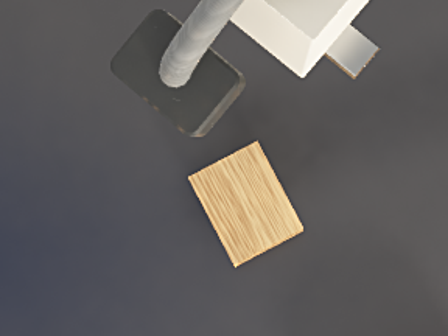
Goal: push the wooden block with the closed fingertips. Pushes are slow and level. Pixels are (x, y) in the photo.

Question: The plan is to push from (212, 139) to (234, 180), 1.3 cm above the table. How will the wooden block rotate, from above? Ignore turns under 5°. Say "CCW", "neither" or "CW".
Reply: neither
